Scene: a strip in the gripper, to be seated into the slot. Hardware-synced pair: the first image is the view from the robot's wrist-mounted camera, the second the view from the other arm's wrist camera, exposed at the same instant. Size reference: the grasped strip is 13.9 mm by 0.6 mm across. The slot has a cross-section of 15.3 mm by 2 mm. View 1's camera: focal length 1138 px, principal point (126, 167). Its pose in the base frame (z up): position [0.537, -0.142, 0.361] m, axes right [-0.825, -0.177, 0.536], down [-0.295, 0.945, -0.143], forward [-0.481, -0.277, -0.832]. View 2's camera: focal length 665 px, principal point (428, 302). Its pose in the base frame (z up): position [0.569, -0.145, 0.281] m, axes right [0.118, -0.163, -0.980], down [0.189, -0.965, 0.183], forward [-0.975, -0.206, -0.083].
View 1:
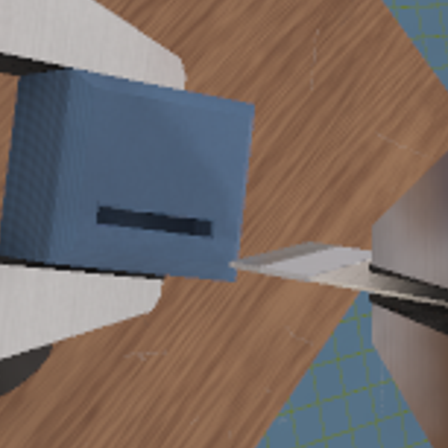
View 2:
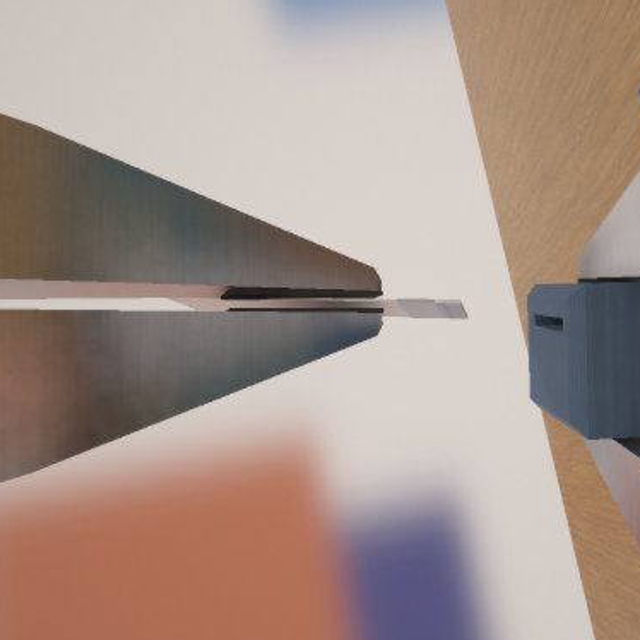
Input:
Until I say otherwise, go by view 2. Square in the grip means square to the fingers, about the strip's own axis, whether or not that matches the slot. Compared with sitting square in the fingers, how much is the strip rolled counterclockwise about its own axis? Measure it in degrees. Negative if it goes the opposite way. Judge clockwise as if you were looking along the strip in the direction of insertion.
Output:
6
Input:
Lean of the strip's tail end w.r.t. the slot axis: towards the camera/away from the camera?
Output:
away
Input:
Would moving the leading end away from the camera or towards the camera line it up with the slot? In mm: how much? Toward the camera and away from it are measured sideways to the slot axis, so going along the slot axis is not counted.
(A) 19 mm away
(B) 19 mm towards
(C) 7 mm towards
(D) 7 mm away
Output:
C
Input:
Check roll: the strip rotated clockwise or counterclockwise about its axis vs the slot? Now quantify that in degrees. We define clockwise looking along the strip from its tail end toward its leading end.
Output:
counterclockwise, 13 degrees
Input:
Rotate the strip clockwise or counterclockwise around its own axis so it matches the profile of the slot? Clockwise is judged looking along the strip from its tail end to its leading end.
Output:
clockwise
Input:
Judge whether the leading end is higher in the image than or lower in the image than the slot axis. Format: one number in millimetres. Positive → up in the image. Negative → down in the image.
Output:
3
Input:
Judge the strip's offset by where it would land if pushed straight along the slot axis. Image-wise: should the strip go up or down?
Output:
Down
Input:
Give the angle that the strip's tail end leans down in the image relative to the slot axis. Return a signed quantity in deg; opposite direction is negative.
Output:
-3
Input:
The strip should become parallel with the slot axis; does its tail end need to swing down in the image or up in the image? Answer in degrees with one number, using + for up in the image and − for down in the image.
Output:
-3
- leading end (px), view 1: (271, 254)
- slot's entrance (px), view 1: (157, 222)
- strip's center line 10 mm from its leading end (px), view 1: (349, 267)
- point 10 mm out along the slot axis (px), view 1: (206, 226)
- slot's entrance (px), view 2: (546, 322)
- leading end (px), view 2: (464, 309)
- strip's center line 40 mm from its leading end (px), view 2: (235, 305)
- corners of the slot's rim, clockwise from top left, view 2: (533, 314), (561, 318), (562, 332), (533, 325)
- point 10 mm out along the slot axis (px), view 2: (483, 325)
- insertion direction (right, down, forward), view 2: [0.99, -0.04, 0.11]
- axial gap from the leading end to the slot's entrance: 12 mm
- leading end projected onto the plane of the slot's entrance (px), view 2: (533, 307)
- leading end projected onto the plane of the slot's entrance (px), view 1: (209, 247)
